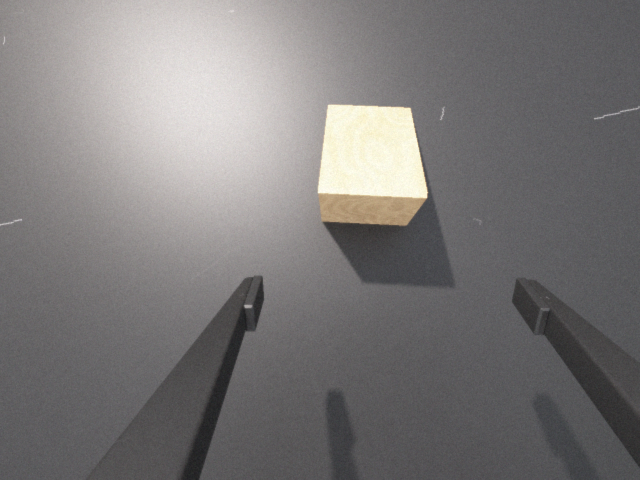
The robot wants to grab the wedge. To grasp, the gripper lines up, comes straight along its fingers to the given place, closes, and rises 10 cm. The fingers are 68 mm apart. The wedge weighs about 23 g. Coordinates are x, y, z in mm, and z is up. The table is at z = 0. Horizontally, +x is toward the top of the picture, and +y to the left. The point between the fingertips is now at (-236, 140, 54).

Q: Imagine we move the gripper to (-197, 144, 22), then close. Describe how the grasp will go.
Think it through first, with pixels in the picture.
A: Open fingertips: (268, 186) and (456, 186)
Their height above the table: 22 mm
Way in: clear.
The fingers overlap it by 20 mm from their tips.
Width at the pads: 34 mm
Once gripped, the pads press on it head-on.
Weight: about 23 g
Center of mass: (368, 170)
The pads can hold that.
Answer: It's held firmly, and lifts cleanly.
